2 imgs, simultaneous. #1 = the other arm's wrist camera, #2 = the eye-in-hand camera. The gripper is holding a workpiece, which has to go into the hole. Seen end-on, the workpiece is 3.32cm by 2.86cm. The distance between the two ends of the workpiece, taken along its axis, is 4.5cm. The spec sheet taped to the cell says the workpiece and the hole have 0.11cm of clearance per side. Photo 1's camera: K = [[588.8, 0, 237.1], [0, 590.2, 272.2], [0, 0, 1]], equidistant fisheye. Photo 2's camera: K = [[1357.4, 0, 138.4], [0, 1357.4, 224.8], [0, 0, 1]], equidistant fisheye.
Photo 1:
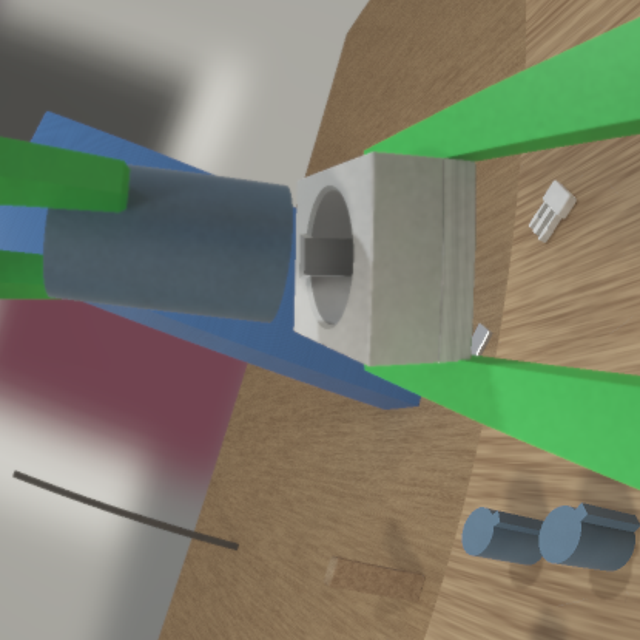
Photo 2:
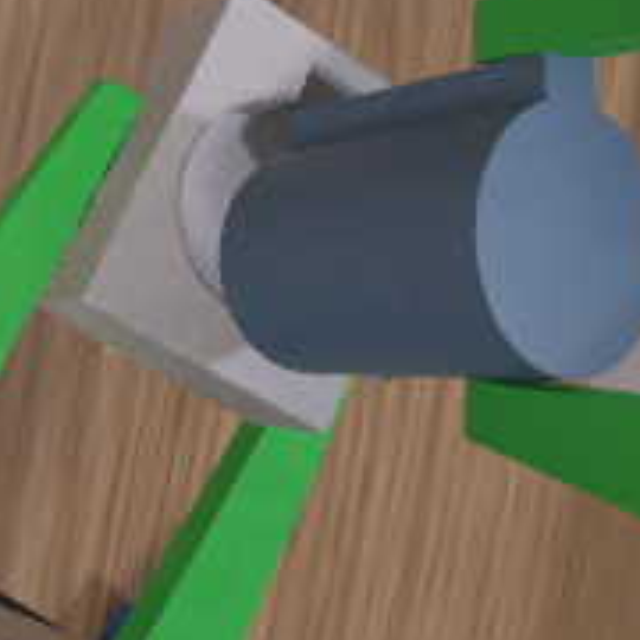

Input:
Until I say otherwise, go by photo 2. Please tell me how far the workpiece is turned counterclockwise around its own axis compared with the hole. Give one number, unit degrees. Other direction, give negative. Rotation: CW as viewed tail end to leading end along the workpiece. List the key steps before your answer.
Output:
Across its leading end, its midline runs from (311, 132) to (313, 392)
Matched to the hole, that would run from (357, 150) to (264, 379)
So it's rolled about 27° counterclockwise
Final answer: +27

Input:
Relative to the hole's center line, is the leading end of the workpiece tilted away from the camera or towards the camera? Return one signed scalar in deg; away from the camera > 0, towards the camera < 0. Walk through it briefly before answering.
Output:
If it were straight, the workpiece would be seen about 30° from end-on
It's seen about 37° from end-on
Its tail end leans 37 - 30 = 7° away from the camera, so its leading end points towards the camera
Final answer: -7

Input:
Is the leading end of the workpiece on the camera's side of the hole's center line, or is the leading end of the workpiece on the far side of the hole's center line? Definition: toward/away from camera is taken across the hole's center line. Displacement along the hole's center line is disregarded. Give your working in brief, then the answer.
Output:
Photo 2: leading end at (313, 261), hole at (284, 207)
Photo 1: leading end at (276, 253), hole at (326, 257)
Let g be the gap along the axis, d the offset away from photo 2's camera, and s the offset downward in photo 2
s ≈ 7.5 mm
In photo 2 it looks 2.6 mm out along the axis: 0.48 g + 0.88 d - 0.04 s = 2.6
In photo 1 it looks 10.4 mm out along the axis: 0.94 g + 0.19 d - 0.28 s = 10.4
Solving: g = 14.2 mm, d = -4.4 mm
Final answer: Camera's side

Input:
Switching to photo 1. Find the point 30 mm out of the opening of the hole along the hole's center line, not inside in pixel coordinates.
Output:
(195, 255)

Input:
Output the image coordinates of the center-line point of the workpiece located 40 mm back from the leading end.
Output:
(83, 230)

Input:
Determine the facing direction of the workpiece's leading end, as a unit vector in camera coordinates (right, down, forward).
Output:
[0.99, 0.12, 0.13]

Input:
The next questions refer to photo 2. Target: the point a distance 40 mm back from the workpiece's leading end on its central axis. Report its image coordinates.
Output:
(541, 241)

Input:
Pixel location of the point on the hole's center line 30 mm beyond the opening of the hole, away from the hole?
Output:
(403, 188)

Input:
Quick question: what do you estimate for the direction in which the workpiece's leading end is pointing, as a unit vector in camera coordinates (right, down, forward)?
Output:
[-0.49, 0.07, 0.87]

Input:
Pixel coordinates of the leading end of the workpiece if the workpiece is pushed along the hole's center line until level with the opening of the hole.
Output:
(262, 265)

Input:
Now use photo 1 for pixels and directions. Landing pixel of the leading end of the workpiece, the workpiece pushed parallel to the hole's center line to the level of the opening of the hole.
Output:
(340, 255)
